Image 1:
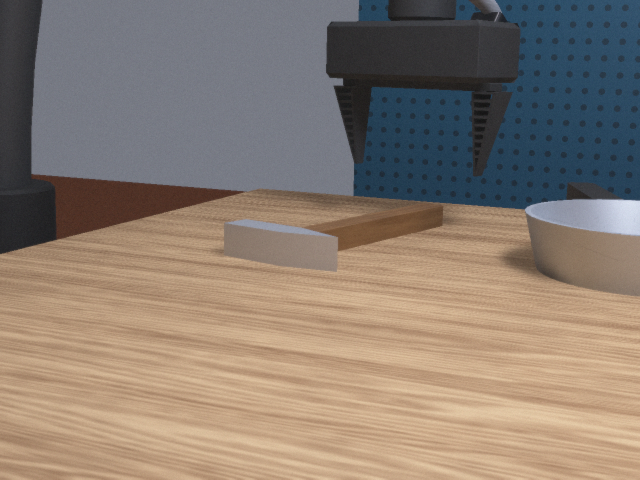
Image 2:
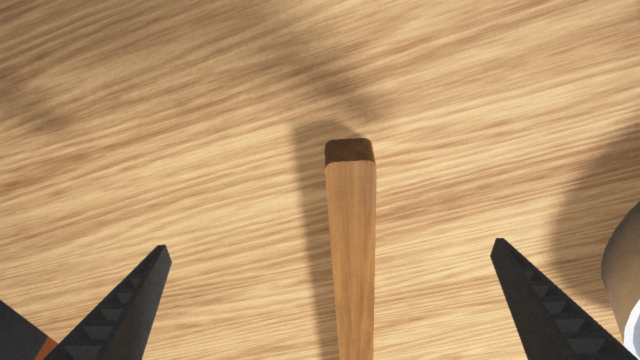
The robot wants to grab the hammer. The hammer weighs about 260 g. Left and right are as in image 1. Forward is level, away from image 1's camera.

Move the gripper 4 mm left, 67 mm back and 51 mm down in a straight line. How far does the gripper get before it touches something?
About 72 mm
